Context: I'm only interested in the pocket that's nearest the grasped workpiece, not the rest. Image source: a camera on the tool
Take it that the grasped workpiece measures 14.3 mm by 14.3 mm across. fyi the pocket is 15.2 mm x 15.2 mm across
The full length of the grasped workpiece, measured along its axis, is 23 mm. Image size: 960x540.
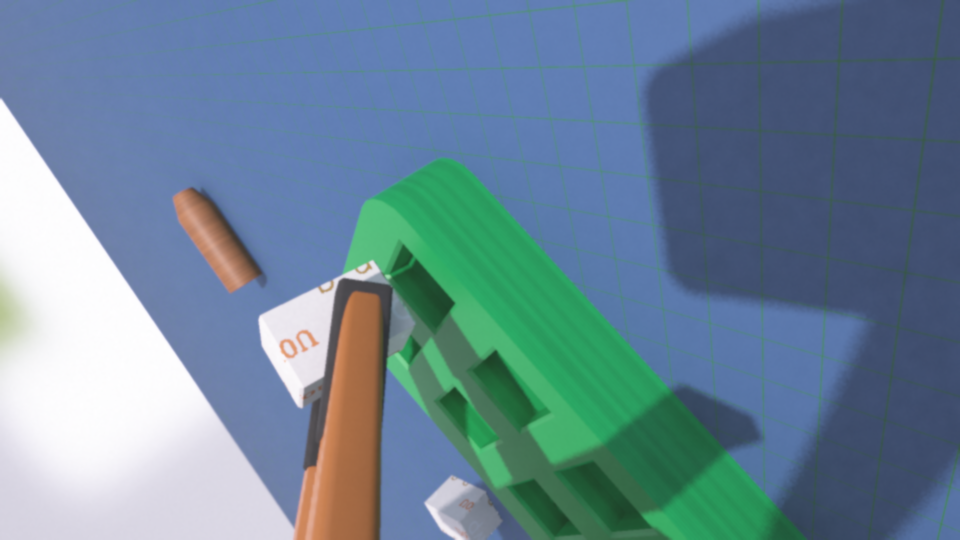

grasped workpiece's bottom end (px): (390, 305)
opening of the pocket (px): (417, 289)
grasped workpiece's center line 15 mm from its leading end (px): (319, 343)
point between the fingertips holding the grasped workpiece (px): (353, 314)
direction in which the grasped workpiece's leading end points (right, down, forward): [0.78, -0.43, 0.46]
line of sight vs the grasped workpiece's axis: 71.7 degrees
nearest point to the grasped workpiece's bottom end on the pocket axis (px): (391, 309)
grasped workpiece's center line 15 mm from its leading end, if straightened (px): (326, 352)
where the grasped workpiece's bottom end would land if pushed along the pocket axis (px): (417, 286)

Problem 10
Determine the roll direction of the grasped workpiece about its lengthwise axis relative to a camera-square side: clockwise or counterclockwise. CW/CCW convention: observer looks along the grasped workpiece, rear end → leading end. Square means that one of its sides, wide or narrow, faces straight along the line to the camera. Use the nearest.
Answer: counterclockwise

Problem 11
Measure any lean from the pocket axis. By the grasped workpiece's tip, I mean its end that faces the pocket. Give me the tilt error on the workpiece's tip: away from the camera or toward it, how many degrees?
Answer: Toward the camera, 3.4°

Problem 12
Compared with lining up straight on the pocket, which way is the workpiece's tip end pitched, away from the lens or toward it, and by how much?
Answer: Toward the lens, 3.4°

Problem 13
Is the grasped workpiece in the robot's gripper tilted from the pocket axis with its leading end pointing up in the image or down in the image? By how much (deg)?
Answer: down, 7.6 degrees
